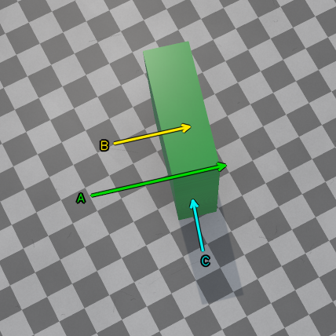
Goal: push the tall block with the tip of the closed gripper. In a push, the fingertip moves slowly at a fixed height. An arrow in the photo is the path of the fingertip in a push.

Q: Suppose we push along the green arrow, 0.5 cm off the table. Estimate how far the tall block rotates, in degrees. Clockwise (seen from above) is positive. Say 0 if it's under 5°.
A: -59
